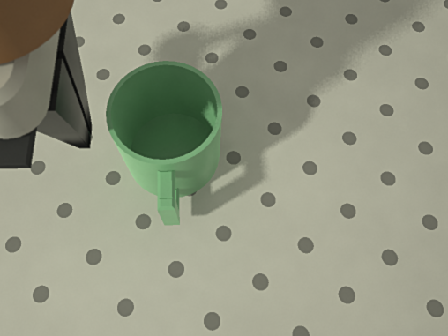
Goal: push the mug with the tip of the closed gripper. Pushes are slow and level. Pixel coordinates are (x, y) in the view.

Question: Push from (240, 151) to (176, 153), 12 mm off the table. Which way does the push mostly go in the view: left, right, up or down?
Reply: left

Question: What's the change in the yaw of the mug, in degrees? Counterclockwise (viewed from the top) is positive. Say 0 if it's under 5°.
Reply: 0
